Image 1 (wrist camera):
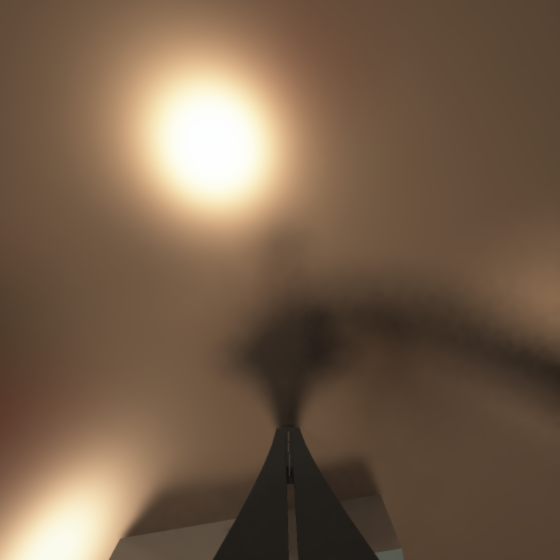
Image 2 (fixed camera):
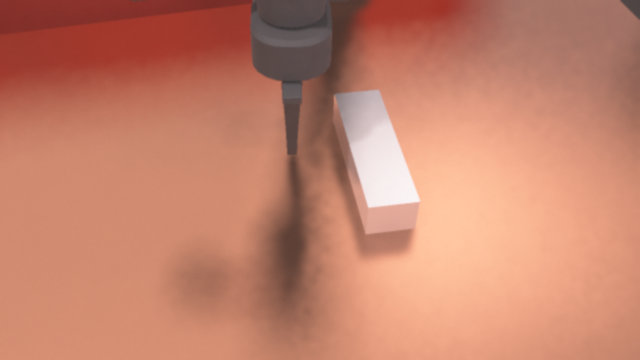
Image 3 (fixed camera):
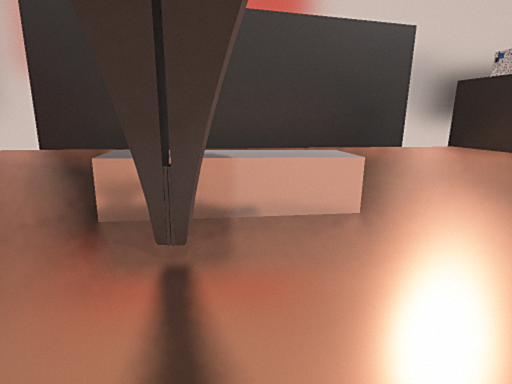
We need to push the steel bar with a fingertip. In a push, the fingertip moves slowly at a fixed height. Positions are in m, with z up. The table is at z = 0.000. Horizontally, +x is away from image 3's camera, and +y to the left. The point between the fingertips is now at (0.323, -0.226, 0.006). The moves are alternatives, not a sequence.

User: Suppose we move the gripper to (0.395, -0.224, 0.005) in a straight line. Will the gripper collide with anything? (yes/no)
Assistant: yes

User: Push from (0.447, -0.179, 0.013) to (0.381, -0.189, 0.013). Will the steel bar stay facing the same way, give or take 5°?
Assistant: No

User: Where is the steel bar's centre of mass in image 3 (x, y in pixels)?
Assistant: (234, 180)

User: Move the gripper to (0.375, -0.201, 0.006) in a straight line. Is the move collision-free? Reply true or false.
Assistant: false

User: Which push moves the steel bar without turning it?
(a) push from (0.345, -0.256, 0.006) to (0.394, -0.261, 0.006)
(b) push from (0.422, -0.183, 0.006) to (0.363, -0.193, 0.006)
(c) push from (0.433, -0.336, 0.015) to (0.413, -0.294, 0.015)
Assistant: (c)

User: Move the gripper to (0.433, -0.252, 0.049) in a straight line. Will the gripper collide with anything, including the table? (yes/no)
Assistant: yes

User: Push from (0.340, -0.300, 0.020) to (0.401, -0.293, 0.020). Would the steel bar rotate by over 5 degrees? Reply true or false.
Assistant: true
